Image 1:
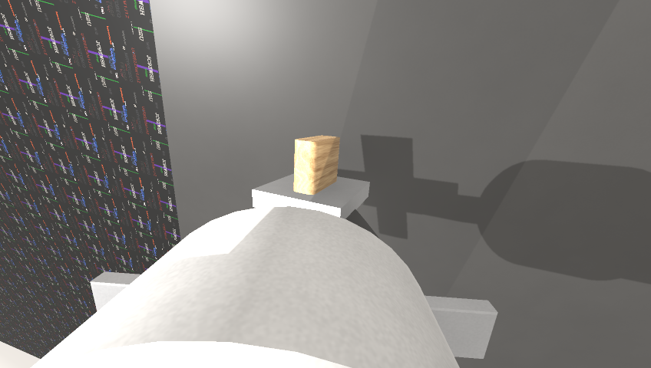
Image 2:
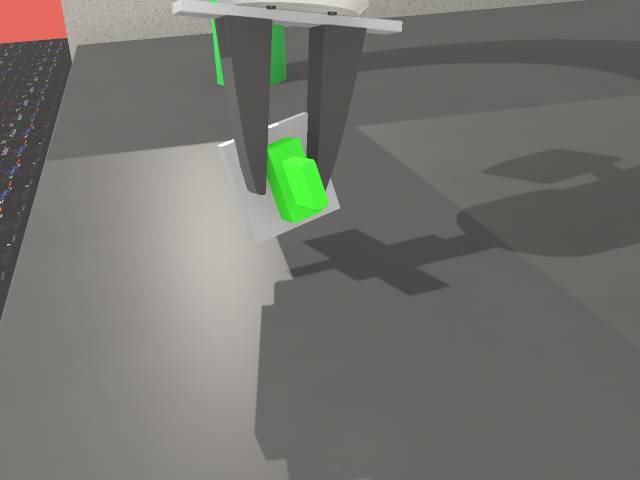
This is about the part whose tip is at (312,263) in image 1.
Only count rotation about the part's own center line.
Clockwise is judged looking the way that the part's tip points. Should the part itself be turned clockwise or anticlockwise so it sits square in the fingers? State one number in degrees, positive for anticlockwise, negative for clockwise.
22
